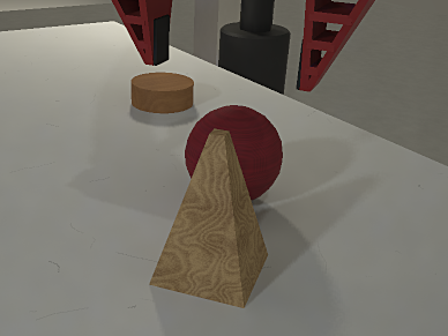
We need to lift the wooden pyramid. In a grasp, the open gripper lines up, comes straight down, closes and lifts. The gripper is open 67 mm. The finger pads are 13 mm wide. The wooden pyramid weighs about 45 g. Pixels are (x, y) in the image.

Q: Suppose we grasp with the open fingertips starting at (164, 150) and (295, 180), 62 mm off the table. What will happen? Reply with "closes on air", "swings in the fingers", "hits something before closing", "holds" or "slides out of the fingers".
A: holds
